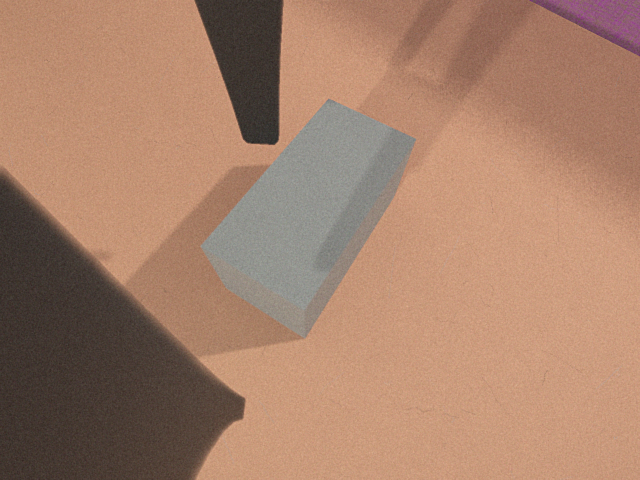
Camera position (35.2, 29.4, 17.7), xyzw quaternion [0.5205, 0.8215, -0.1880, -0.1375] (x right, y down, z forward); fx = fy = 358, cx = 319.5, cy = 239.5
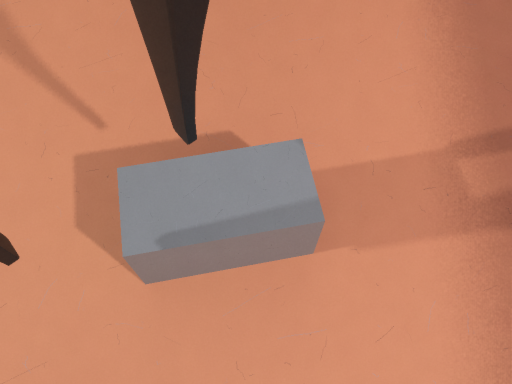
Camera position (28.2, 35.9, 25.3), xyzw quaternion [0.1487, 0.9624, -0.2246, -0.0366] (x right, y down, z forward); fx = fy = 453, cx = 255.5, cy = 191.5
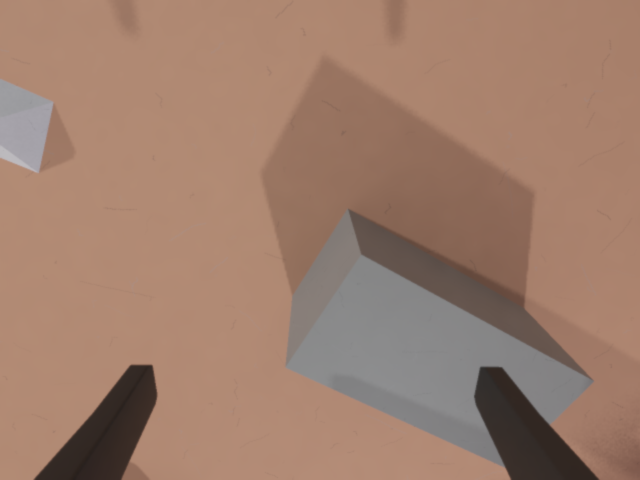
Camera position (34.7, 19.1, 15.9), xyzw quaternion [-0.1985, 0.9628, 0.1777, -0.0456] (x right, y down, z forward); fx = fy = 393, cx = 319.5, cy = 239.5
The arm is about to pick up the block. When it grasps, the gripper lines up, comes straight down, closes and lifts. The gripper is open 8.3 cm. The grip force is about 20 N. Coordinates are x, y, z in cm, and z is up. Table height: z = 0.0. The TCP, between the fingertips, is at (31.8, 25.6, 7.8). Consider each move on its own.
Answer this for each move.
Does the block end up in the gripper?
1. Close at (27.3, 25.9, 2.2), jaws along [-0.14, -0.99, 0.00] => Yes
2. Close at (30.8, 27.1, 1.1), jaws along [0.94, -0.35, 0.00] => No
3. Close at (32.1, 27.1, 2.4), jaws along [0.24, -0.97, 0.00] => No
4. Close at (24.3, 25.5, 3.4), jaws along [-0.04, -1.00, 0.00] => Yes
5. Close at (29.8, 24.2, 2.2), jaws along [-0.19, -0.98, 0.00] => Yes
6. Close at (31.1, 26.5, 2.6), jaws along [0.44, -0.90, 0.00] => No
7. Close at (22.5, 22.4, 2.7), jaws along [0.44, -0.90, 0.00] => No
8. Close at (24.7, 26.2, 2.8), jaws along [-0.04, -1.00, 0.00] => Yes
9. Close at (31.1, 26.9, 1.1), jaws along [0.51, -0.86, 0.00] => No
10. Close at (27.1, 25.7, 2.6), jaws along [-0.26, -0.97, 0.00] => Yes
